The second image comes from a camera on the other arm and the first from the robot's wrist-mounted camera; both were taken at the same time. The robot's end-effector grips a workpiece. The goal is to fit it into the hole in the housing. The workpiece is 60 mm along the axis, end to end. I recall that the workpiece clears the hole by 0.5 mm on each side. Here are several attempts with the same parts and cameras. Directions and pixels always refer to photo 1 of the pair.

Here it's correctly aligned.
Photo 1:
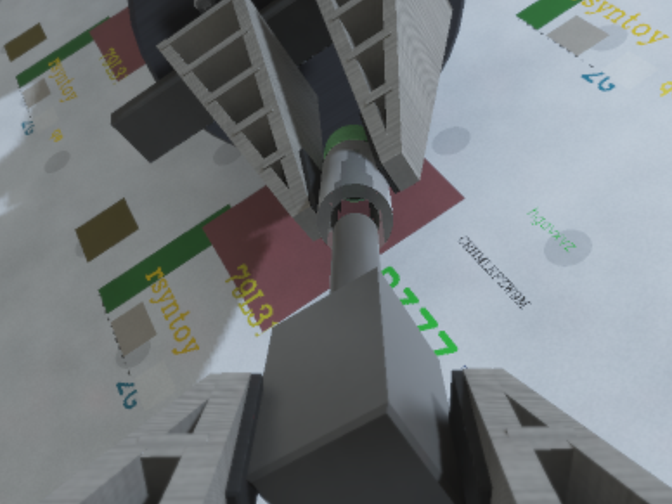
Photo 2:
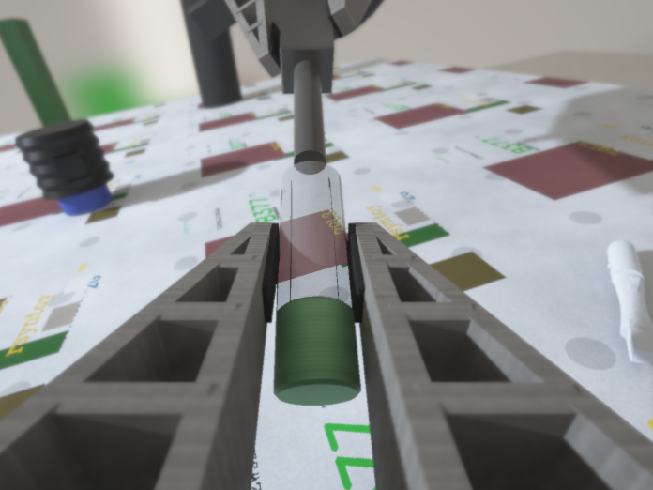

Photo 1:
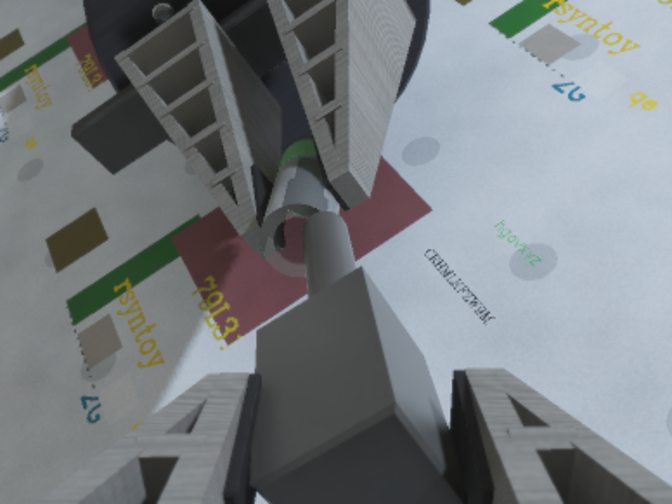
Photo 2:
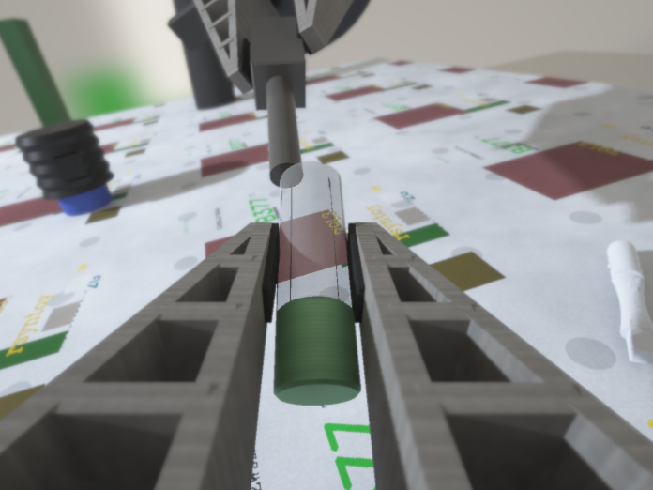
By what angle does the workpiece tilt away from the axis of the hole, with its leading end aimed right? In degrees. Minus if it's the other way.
-5.0
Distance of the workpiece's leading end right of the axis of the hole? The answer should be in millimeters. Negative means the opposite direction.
3.9
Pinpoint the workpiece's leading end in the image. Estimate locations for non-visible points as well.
(325,232)
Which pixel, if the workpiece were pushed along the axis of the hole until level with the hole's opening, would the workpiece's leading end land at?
(325,227)
